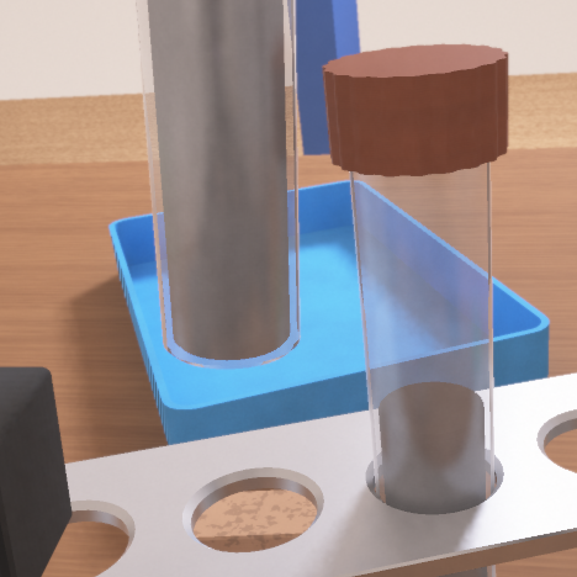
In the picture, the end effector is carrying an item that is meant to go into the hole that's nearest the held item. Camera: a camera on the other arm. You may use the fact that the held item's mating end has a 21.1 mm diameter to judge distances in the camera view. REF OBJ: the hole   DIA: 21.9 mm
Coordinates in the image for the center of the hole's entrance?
(253, 507)
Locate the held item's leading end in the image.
(232, 344)
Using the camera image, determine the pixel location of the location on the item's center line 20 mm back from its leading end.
(226, 218)
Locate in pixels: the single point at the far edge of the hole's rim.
(248, 472)
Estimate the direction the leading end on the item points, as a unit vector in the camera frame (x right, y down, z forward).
[-0.01, 0.92, 0.40]
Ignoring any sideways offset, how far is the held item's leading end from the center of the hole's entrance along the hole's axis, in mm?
31.5 mm
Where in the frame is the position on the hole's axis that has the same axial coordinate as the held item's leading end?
(227, 342)
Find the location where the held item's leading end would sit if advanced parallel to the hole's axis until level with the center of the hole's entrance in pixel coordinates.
(258, 509)
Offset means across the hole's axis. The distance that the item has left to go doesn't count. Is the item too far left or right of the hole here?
right
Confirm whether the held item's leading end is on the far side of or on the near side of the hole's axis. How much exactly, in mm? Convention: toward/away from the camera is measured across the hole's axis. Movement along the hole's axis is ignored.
1.0 mm to the near side
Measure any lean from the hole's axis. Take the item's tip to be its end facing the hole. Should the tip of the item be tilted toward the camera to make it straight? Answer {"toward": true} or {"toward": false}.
{"toward": false}
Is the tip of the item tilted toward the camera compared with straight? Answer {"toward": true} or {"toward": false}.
{"toward": true}
